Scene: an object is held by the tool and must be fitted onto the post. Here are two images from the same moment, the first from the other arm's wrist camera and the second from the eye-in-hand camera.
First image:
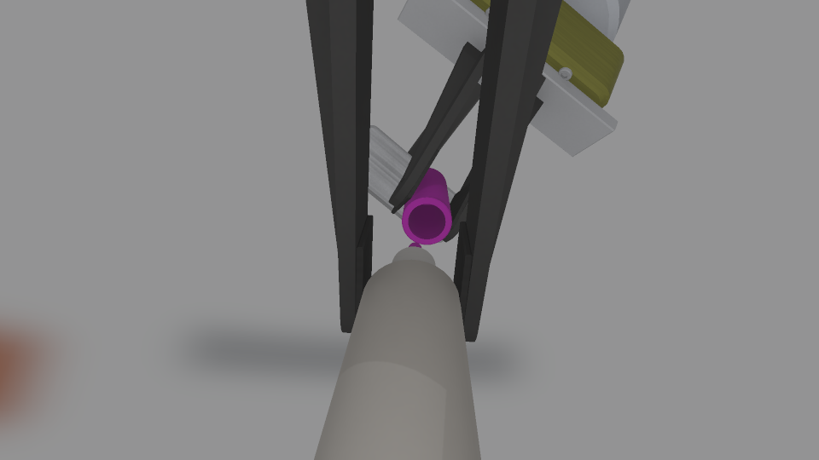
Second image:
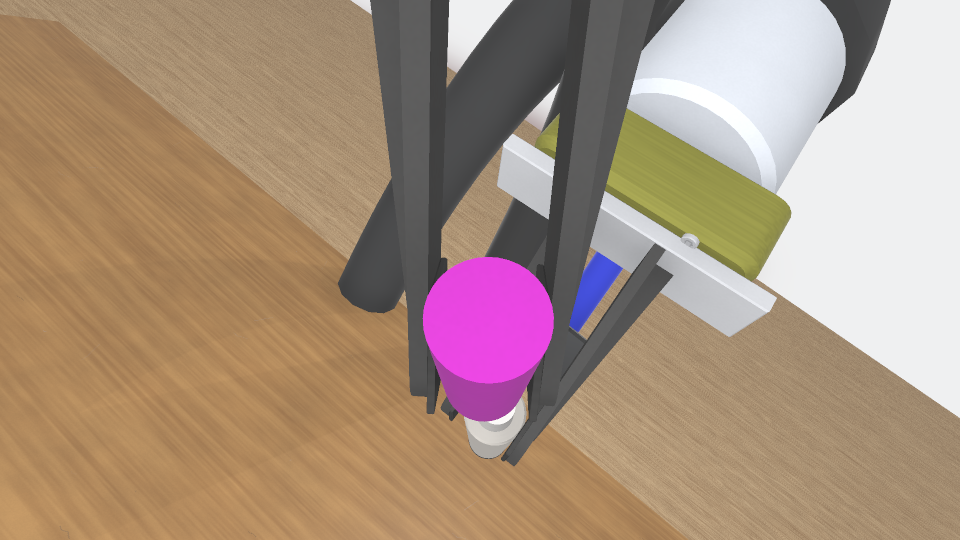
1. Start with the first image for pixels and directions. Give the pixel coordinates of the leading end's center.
(426, 221)
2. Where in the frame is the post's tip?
(415, 248)
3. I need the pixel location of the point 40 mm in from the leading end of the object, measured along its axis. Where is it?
(427, 187)
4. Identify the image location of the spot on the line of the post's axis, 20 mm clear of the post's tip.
(417, 221)
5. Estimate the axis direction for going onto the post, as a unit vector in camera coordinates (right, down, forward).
[-0.04, 0.33, -0.94]
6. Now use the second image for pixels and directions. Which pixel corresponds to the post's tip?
(498, 399)
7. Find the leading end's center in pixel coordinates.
(483, 380)
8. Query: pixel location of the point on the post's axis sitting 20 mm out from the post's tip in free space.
(502, 385)
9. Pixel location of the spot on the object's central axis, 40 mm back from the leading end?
(488, 320)
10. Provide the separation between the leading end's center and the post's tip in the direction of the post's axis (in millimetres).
27.4 mm
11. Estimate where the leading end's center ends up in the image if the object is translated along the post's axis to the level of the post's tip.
(482, 401)
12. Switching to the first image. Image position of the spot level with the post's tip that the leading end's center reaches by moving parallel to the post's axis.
(426, 259)
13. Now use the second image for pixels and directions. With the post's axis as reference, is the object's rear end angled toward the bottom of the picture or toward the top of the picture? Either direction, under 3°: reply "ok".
ok
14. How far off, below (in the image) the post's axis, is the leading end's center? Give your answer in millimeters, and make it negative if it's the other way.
0.3
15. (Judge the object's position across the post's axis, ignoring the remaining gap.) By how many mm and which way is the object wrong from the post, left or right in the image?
3.7 mm left
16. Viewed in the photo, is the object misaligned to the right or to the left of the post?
Left
